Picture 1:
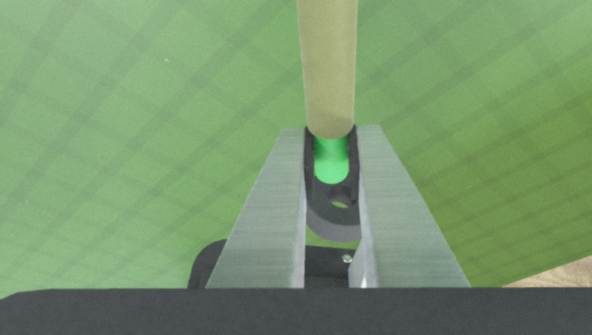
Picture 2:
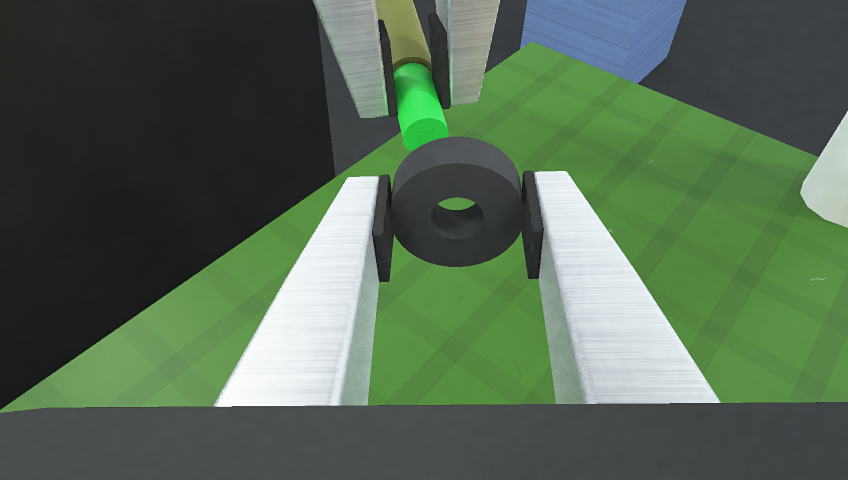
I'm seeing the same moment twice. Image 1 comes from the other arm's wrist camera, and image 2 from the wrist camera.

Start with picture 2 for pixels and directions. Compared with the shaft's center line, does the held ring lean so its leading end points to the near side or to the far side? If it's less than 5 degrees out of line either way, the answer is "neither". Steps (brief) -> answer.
If it were straight, the held ring would be seen about 46° from end-on
It's seen about 37° from end-on
Its tail end leans 46 - 37 = 9° to the near side, so its leading end points to the far side
Final answer: far side
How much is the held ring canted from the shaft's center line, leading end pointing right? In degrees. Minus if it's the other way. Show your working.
Leading end at [456, 190]
10 mm back along its center line: [457, 220]
If it were straight, that would be at [466, 224]
The difference has a component of 7.9 px left
At about 4.9 px/mm, that's 7.9 / 4.9 = 1.6 mm
Its tail end leans asin(1.6 / 10) = 9° that way, so its leading end points right
Final answer: 9
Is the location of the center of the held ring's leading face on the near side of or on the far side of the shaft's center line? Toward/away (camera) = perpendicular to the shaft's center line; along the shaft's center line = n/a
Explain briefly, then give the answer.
Picture 2: leading end at [456, 190], shaft at [425, 136]
Picture 1: leading end at [342, 196], shaft at [331, 170]
Let g be the gap along the axis, d the offset away from picture 2's camera, and s the offset to the right in picture 2
s ≈ 3.3 mm
In picture 2 it looks 12.8 mm out along the axis: 0.65 g + 0.76 d - 0.01 s = 12.8
In picture 1 it looks 9.5 mm out along the axis: 0.61 g - 0.78 d + 0.14 s = 9.5
Solving: g = 17.4 mm, d = 2.0 mm
Final answer: far side
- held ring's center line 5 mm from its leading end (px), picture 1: [339, 205]
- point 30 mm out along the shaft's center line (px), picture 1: [332, 217]
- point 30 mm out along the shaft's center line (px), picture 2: [451, 232]
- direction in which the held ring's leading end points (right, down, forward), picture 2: [0.03, -0.67, 0.74]
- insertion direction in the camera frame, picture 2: [-0.17, -0.75, 0.64]
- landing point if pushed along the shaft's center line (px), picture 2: [441, 139]
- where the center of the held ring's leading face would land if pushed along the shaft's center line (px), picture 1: [342, 166]
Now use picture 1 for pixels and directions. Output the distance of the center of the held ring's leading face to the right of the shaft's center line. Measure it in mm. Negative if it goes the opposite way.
3.6
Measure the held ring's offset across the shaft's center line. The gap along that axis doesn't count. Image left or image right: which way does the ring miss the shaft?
Image right
